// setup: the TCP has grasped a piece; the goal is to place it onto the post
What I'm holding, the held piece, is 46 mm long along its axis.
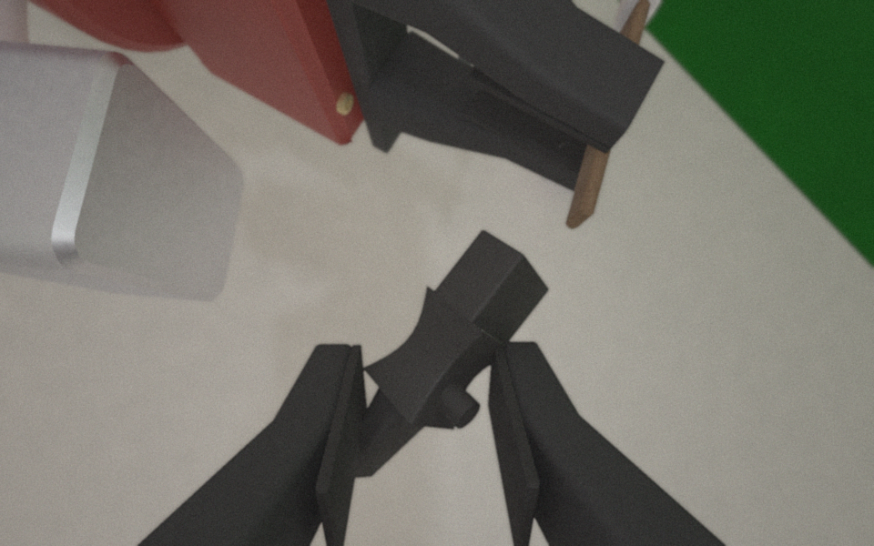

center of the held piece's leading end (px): (518, 260)
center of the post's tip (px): (577, 222)
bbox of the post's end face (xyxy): [566, 213, 590, 229]
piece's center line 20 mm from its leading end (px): (448, 350)
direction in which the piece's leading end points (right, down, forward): [0.61, -0.79, 0.00]
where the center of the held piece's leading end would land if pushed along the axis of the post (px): (534, 206)
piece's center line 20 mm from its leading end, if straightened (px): (485, 371)
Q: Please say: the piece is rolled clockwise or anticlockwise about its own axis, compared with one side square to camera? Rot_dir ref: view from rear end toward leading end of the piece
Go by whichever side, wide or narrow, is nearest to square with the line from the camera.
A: anticlockwise
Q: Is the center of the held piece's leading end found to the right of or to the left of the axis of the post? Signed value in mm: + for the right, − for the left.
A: -8
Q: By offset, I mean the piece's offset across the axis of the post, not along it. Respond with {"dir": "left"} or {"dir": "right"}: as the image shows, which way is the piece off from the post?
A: {"dir": "left"}
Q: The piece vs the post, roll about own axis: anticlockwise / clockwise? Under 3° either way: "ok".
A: anticlockwise
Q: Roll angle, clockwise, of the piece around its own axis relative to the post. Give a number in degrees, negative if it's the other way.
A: -31
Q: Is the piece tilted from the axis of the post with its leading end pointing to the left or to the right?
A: right
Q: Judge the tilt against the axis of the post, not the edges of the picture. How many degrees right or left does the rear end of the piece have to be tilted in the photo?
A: 21° right.
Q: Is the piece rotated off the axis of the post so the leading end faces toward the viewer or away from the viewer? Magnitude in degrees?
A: toward, 5°
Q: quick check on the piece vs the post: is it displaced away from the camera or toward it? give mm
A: toward the camera, 2 mm
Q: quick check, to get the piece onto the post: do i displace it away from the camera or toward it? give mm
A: away from the camera, 2 mm
